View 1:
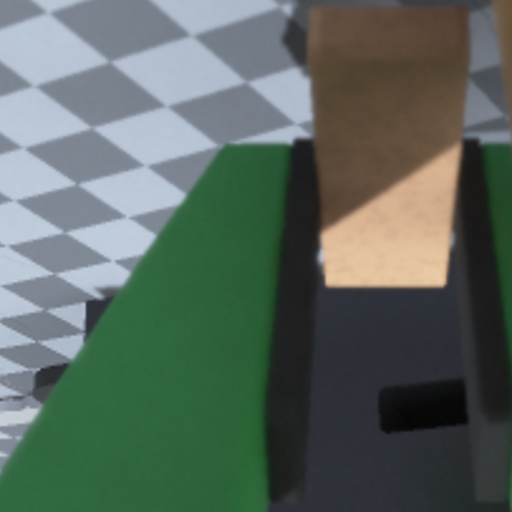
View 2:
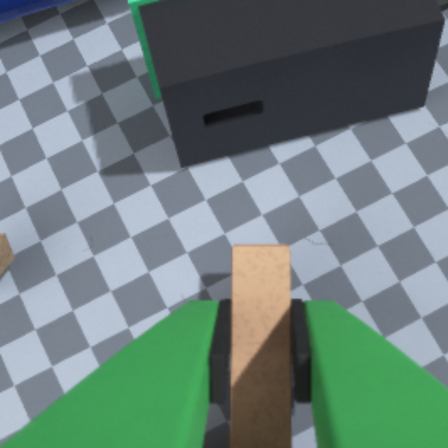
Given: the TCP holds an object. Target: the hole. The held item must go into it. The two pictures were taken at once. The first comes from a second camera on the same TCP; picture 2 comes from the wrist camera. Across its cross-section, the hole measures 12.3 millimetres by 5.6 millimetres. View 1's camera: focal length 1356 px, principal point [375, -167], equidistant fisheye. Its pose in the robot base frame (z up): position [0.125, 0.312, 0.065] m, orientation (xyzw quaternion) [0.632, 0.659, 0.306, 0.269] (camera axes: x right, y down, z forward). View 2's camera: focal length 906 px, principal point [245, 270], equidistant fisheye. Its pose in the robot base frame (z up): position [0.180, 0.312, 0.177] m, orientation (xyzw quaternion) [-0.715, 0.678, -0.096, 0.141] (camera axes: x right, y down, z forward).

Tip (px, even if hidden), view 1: [385, 269]
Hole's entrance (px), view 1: [433, 404]
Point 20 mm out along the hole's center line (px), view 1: [387, 346]
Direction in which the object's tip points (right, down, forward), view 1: [0.00, 0.67, 0.74]
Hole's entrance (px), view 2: [233, 113]
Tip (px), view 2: [261, 246]
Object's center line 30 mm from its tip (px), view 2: [261, 400]
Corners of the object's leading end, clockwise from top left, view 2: [234, 243], [287, 243], [287, 249], [235, 249]
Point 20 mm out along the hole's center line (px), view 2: [259, 201]
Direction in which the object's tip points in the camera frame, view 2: [0.00, -0.95, 0.32]
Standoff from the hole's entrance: 27.1 mm
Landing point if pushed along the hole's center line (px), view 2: [226, 128]
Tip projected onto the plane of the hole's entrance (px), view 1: [448, 359]
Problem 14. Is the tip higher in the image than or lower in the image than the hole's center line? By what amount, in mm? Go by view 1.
Higher, 5.1 mm
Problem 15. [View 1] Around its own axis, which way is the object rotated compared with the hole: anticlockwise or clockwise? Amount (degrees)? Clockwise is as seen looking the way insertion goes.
Clockwise, 2°
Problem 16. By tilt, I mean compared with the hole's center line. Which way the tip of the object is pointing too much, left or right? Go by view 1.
It points too much to the left.
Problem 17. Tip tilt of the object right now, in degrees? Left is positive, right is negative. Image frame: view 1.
+15°
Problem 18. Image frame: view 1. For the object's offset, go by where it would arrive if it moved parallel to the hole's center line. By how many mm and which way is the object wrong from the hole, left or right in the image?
1.7 mm right
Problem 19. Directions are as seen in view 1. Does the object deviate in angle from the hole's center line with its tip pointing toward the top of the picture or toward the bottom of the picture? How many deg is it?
Down, 1°
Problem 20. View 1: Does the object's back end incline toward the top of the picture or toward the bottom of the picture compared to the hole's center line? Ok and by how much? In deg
Up, 1°
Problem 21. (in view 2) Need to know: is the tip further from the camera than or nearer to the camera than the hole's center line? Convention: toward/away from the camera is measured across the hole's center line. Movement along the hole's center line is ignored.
Further
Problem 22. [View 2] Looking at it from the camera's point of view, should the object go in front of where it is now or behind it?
front
